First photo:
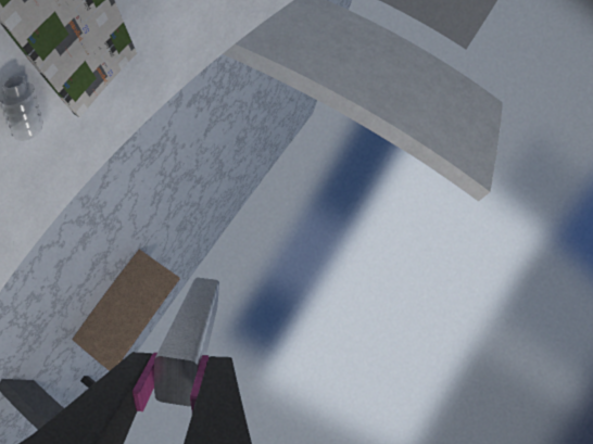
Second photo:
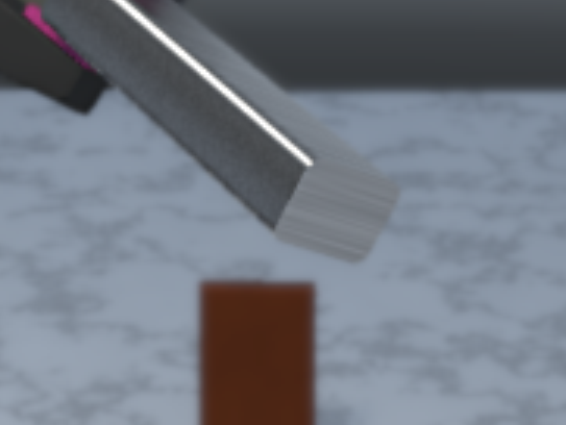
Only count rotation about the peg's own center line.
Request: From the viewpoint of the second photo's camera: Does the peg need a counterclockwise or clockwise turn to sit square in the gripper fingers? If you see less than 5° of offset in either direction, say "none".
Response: Clockwise
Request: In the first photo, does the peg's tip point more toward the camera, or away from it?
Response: Away
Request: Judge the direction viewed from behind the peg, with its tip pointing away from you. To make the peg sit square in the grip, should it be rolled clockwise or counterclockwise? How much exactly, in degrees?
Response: Counterclockwise, 7°
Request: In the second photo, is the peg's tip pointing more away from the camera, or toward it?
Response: Toward
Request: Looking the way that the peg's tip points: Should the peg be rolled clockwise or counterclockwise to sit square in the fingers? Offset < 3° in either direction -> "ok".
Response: Counterclockwise
